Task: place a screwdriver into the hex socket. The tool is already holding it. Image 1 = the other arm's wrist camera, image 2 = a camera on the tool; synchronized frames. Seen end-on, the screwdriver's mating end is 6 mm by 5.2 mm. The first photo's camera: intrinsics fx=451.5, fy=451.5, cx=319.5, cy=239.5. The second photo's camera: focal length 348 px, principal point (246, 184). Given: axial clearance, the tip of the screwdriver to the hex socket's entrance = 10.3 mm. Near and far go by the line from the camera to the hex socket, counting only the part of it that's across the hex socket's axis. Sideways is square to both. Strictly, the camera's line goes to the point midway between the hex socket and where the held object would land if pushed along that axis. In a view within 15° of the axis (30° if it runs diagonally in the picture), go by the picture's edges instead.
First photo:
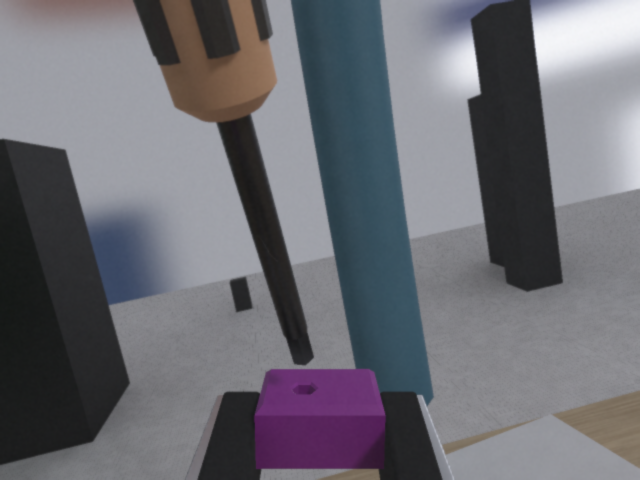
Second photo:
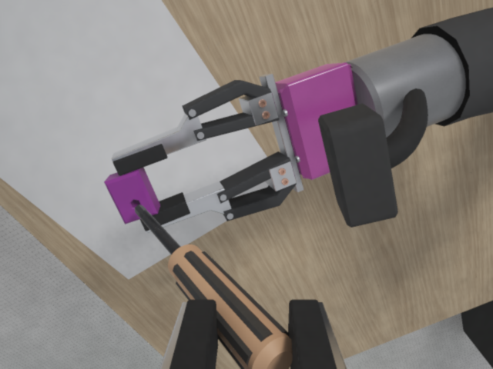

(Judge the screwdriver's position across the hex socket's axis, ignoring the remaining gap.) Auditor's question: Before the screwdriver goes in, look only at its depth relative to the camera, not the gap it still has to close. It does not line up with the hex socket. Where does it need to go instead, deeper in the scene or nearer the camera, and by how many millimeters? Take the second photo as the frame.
Deeper in the scene, 3.0 mm
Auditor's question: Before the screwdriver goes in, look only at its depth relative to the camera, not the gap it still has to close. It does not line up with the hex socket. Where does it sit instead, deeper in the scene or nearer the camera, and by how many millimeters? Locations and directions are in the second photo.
Nearer the camera, 3.0 mm
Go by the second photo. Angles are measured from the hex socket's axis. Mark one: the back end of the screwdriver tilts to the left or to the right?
right
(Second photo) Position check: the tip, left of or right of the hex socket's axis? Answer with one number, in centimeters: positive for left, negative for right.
-0.30
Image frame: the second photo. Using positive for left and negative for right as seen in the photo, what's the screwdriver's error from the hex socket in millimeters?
-3.0 mm
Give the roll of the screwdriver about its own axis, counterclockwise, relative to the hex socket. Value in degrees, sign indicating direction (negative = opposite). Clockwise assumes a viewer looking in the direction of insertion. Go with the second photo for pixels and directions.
-17
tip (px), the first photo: (303, 357)
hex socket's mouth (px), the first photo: (303, 387)
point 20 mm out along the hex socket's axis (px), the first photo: (303, 314)
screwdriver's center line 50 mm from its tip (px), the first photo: (251, 181)
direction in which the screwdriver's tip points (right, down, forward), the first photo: [0.17, 0.80, 0.58]
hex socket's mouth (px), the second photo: (135, 204)
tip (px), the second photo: (138, 208)
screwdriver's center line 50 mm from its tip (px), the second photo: (171, 245)
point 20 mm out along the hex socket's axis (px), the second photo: (129, 217)
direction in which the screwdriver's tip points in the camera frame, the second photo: [-0.56, -0.31, 0.77]
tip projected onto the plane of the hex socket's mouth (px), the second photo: (141, 202)
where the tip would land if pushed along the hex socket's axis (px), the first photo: (303, 396)
